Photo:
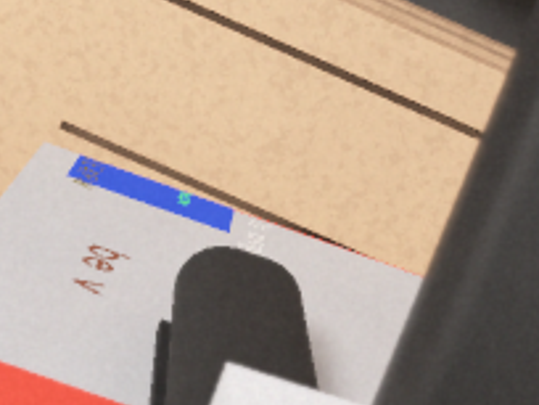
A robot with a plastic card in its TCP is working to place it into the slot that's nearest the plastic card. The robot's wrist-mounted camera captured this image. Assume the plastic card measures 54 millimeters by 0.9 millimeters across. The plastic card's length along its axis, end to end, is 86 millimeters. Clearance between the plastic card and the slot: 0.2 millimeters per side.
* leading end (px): [234, 212]
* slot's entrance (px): [236, 202]
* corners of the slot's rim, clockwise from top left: [69, 123], [406, 272], [402, 281], [65, 131]
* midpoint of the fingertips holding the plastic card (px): [213, 358]
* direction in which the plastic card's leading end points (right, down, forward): [0.06, -0.27, 0.96]
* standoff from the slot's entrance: 10.7 mm
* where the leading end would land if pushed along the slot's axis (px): [240, 192]
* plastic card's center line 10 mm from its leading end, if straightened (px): [227, 232]
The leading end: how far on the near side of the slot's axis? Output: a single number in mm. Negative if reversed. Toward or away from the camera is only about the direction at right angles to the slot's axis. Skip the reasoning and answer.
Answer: 1.6
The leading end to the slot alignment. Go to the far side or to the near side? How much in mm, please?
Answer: far side, 1.6 mm
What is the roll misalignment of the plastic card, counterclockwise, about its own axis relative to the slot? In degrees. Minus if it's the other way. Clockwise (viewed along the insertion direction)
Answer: 4.1
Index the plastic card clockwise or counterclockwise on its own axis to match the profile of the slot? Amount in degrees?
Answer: clockwise, 4.1°
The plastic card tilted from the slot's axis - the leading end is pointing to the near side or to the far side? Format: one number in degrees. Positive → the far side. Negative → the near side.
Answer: -1.9
